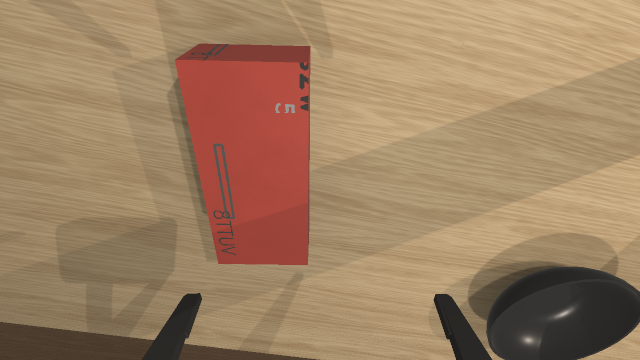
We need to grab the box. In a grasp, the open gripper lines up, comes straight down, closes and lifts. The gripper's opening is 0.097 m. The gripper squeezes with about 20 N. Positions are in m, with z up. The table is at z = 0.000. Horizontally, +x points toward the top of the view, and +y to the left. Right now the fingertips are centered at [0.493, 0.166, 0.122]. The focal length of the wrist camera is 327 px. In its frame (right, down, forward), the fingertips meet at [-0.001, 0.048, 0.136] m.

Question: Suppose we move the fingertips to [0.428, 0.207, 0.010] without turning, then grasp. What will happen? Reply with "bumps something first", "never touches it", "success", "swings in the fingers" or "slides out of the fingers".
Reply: success

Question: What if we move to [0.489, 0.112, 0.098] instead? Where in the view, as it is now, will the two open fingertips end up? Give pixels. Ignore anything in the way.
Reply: [328, 259] and [527, 260]

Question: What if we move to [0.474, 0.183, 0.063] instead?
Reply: [208, 233] and [370, 234]

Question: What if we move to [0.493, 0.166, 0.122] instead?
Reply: [201, 295] and [433, 296]

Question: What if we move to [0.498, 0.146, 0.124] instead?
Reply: [247, 292] and [488, 293]

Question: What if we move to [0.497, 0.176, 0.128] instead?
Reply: [169, 302] and [415, 303]

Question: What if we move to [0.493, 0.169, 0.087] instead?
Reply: [215, 237] and [407, 238]

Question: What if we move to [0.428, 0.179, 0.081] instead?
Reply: [220, 306] and [374, 306]

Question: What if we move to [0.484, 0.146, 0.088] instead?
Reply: [263, 252] and [449, 253]
